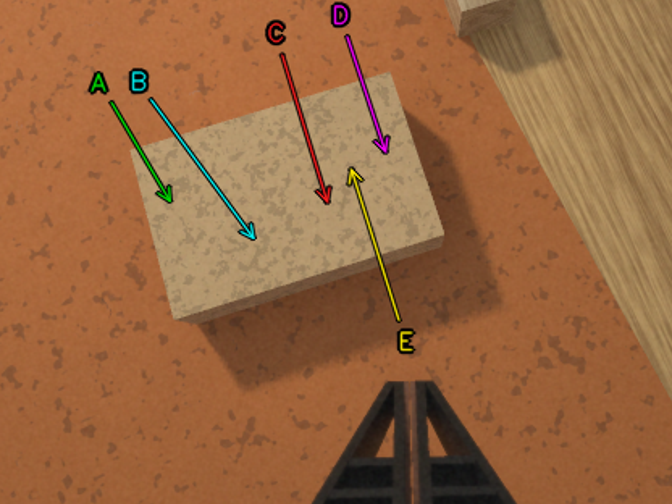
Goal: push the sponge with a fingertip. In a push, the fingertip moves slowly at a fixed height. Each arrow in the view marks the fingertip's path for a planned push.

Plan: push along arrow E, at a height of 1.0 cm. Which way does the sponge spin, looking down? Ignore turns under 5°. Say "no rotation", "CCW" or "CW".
CCW
